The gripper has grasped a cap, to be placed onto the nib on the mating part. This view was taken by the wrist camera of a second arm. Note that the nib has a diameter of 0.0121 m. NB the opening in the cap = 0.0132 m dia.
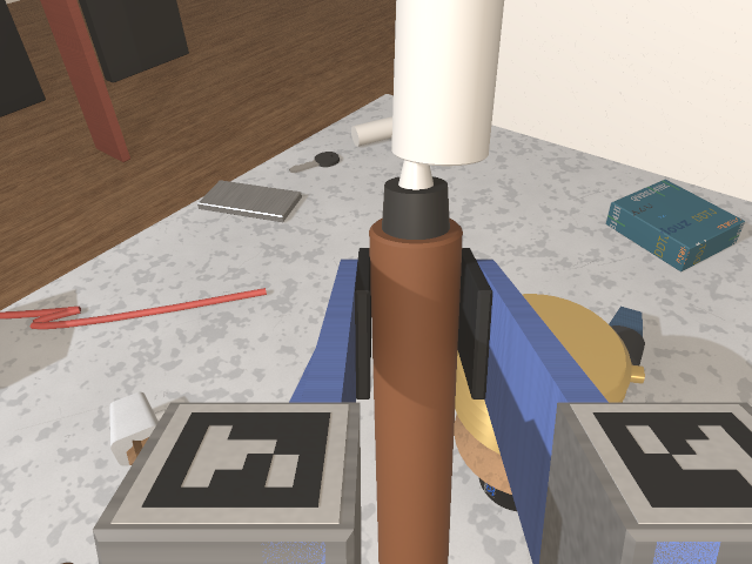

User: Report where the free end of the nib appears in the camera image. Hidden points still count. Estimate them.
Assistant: [416, 154]
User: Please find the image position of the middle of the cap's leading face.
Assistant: [439, 153]
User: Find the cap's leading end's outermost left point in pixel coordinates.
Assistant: [391, 151]
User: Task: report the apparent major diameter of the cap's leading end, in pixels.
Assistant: 96 px
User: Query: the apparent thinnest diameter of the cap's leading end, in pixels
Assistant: 25 px
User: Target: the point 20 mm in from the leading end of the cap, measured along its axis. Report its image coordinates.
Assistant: [448, 22]
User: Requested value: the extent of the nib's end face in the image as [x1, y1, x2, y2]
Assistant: [405, 151, 427, 156]
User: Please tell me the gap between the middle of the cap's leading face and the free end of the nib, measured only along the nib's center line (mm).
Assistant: 0 mm
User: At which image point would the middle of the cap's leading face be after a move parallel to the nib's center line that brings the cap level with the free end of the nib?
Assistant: [439, 155]
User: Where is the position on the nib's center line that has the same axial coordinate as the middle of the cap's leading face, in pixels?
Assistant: [416, 151]
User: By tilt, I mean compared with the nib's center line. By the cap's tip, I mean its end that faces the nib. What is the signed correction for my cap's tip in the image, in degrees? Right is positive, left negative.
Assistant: 2°
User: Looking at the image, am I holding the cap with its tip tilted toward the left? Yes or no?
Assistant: Yes
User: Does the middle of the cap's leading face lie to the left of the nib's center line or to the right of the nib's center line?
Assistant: right
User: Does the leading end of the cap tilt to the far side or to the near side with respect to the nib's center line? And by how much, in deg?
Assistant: 0 degrees
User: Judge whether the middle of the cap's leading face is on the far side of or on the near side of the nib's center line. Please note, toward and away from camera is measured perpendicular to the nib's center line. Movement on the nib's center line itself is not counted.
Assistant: near side
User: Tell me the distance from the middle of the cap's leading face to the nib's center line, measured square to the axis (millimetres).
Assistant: 4 mm
